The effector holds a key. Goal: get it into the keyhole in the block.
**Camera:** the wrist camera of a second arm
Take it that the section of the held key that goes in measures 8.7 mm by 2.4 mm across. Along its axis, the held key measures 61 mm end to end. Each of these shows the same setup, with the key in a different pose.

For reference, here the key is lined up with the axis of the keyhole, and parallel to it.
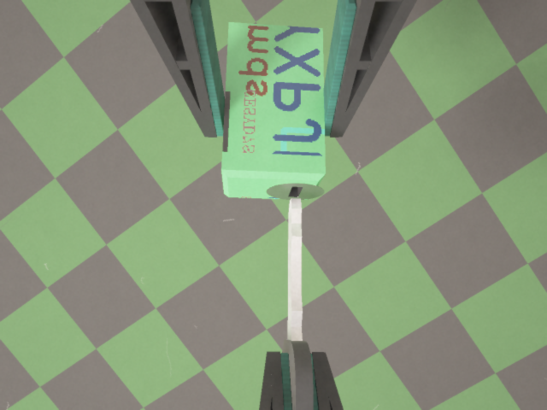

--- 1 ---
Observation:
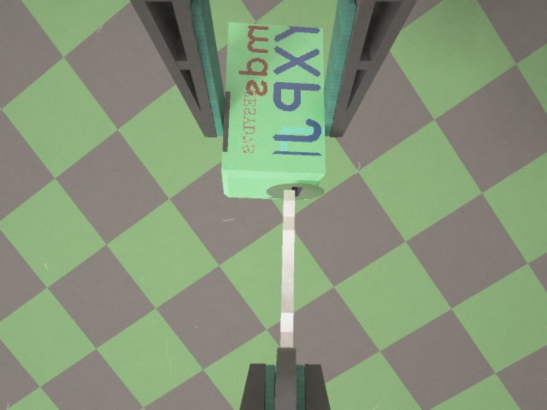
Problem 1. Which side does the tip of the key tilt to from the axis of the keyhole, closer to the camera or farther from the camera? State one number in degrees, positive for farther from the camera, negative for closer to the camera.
5.1

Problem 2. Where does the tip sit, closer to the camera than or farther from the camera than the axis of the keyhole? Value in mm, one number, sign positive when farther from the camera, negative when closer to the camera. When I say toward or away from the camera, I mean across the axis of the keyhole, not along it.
-10.2
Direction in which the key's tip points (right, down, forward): [0.03, -0.94, 0.35]

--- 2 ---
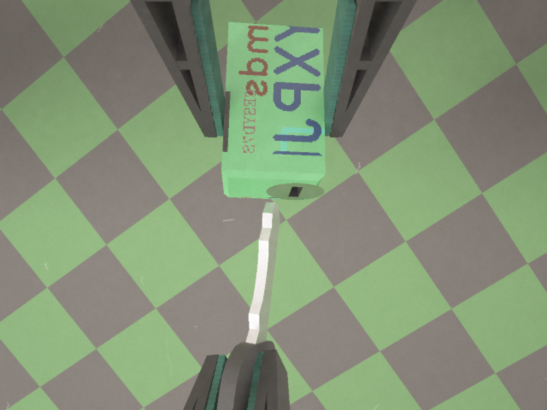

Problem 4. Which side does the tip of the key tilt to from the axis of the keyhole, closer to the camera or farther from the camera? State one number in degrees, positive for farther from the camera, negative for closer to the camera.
-4.4

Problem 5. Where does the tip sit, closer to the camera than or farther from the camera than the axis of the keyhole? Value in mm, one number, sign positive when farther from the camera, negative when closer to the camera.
0.3
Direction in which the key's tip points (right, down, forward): [0.12, -0.98, 0.18]

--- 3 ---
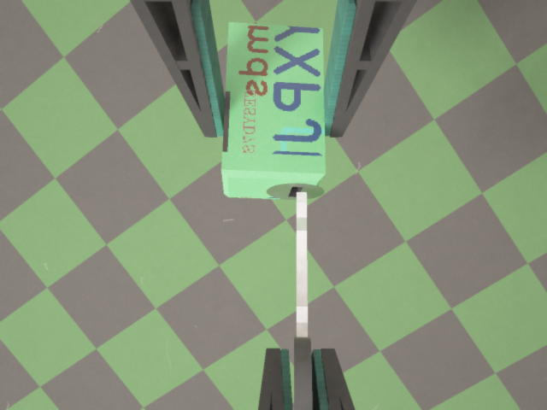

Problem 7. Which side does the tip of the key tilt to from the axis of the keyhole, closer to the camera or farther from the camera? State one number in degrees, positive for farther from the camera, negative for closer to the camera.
0.0

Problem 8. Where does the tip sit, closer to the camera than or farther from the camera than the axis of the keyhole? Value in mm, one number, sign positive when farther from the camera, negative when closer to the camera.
-2.3
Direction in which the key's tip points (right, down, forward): [0.01, -0.97, 0.26]

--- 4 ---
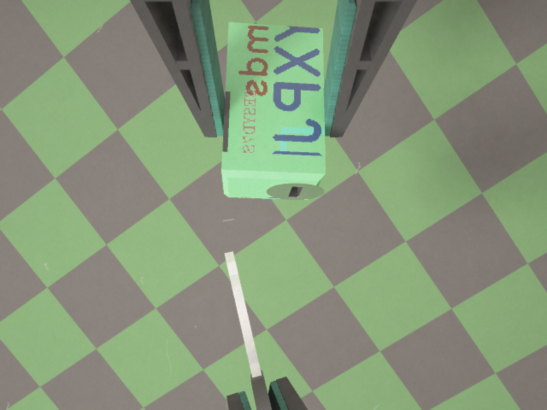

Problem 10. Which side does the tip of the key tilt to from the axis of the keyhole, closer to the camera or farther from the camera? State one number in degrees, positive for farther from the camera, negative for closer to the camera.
-1.3

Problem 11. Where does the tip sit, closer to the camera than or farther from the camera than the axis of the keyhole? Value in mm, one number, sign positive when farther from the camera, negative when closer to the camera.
18.5
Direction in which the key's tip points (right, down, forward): [-0.25, -0.94, 0.22]

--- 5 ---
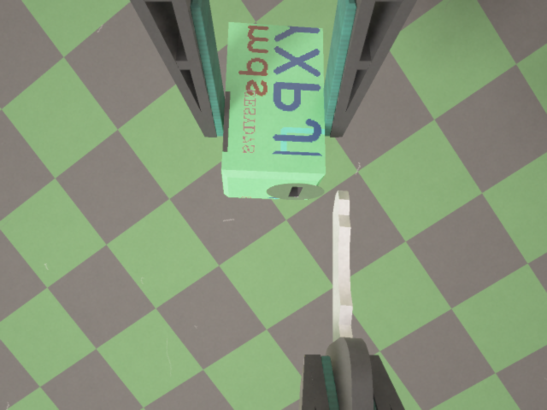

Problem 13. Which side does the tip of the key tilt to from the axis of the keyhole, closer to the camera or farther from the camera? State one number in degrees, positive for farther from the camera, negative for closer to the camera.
11.2

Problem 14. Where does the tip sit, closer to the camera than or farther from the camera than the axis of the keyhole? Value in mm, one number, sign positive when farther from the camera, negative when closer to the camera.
-6.0
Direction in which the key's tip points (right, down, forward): [0.06, -0.90, 0.44]

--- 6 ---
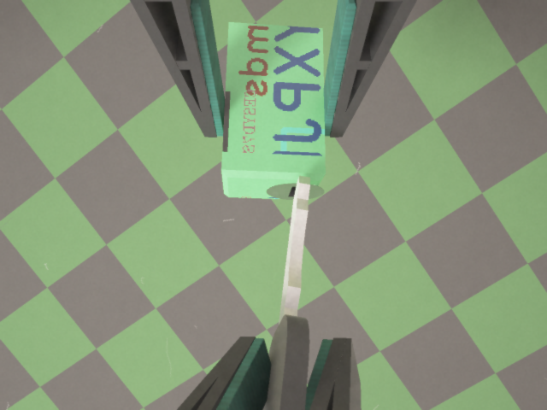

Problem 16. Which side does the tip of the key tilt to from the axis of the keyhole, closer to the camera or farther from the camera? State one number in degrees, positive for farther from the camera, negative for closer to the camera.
18.0

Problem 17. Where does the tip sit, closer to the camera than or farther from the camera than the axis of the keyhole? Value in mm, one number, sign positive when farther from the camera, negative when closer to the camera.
-11.7
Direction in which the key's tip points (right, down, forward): [0.12, -0.83, 0.54]

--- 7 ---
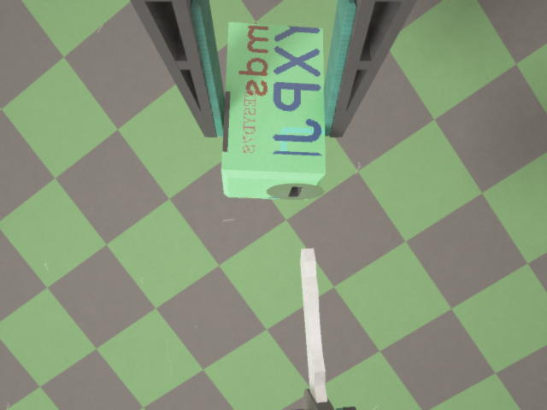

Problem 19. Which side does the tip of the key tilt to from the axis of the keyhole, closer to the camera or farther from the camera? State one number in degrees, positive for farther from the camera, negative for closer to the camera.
-9.0

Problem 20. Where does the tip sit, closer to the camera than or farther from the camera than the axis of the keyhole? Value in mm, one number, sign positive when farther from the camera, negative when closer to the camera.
-3.0
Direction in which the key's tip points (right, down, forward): [-0.07, -0.99, 0.11]
